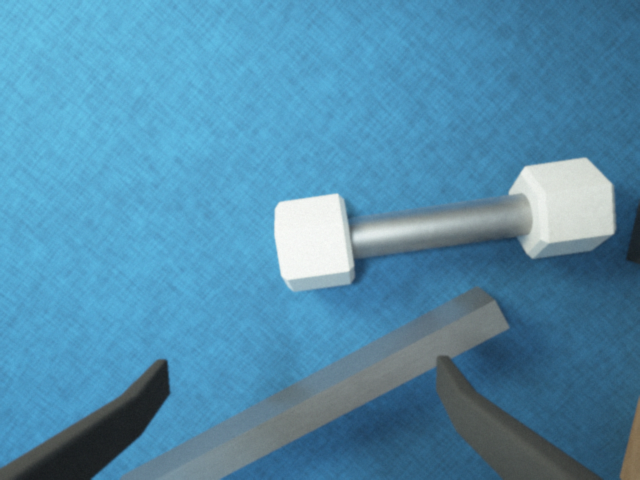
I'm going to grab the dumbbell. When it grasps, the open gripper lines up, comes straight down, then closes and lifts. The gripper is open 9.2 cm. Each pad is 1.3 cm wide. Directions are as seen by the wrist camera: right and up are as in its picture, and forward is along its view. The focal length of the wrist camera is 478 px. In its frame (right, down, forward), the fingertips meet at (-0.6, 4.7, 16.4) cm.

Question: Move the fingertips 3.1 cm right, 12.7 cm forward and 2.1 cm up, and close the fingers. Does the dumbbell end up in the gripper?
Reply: No.
